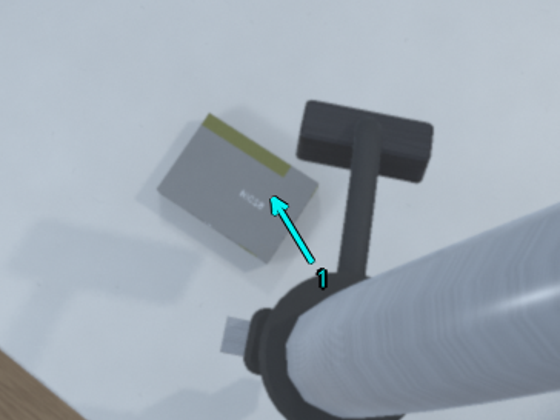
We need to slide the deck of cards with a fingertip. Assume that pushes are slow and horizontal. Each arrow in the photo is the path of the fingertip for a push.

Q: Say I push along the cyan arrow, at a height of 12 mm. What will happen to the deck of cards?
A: It slides, and turns counterclockwise by about 15° (seen from above).
